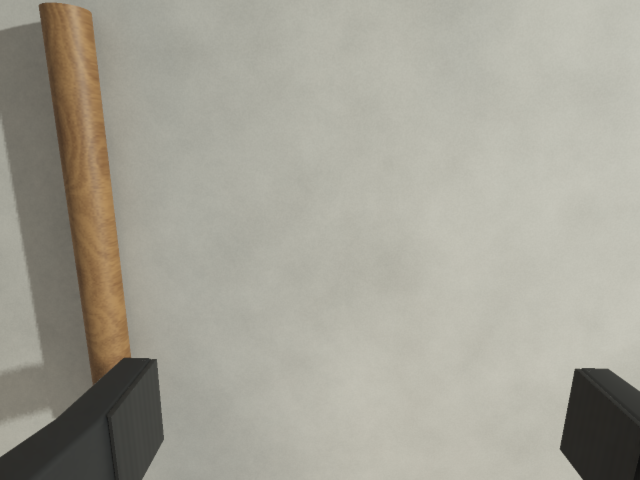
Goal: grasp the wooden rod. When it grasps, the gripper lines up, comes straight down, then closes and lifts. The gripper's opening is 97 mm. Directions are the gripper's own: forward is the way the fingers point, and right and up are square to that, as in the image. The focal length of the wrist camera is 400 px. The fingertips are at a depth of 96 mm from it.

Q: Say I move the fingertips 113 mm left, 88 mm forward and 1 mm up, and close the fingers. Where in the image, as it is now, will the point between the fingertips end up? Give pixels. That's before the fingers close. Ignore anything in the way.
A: [96, 273]

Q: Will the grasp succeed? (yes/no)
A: yes
